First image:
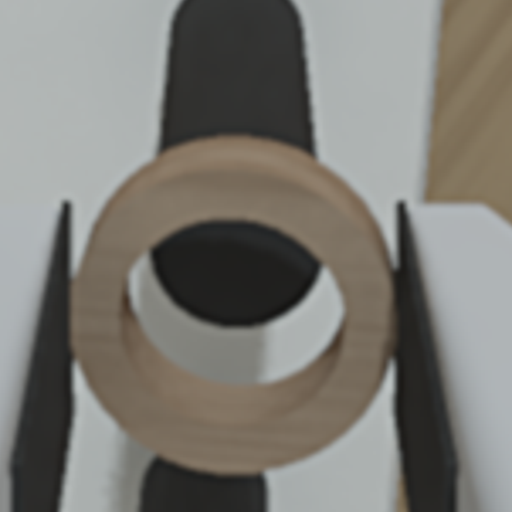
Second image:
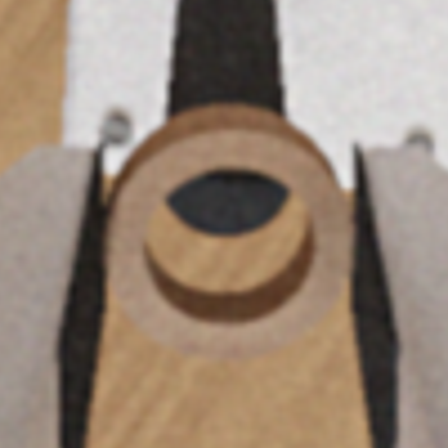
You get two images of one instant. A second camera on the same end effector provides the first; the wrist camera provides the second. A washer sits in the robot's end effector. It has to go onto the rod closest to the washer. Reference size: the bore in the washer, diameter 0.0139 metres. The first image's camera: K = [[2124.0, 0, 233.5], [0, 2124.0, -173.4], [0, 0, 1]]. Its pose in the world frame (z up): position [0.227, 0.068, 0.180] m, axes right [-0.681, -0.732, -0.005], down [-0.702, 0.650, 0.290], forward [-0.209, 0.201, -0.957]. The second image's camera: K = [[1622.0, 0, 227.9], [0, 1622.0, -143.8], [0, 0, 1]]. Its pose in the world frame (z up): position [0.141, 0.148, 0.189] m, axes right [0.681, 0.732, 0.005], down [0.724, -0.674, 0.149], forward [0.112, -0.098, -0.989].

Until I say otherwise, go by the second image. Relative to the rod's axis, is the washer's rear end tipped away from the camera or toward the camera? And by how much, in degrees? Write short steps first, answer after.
Leading end at [225, 216]
10 mm back along its center line: [234, 273]
If it were straight, that would be at [225, 272]
The difference has a component of 0.7 px away from the camera
At about 11.83 px/mm, that's 0.7 / 11.83 = 0.1 mm
Its rear end leans asin(0.1 / 10) = 1° that way, so its leading end points toward the camera
Answer: away, 1 deg

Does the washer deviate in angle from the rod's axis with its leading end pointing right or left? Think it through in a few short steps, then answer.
Leading end at [225, 216]
10 mm back along its center line: [234, 273]
If it were straight, that would be at [225, 272]
The difference has a component of 9.3 px right
At about 12.88 px/mm, that's 9.3 / 12.88 = 0.7 mm
Its rear end leans asin(0.7 / 10) = 4° that way, so its leading end points left
Answer: left

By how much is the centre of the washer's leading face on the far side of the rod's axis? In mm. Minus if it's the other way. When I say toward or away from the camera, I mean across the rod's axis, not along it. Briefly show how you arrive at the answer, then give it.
The second image: leading end at [225, 216], rod at [225, 175]
The first image: leading end at [237, 284], rod at [237, 247]
Let g be the gap along the axis, d the offset away from the second image's camera, and s the offset to the right in the second image
s ≈ 0.0 mm
In the second image it looks 3.4 mm out along the axis: 0.4 g + 0.91 d = 3.4
In the first image it looks 2.4 mm out along the axis: 0.41 g - 0.91 d - 0.01 s = 2.4
Solving: g = 7.2 mm, d = 0.6 mm
Answer: 0.6

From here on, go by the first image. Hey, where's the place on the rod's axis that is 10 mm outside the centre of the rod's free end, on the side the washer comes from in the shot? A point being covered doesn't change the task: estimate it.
[237, 313]

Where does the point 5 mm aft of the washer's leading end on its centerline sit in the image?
[232, 319]

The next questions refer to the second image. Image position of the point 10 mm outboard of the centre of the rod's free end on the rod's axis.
[225, 225]

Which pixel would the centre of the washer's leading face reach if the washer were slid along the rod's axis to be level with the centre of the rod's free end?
[225, 181]

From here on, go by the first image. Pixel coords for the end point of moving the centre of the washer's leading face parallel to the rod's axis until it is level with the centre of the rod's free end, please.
[237, 239]
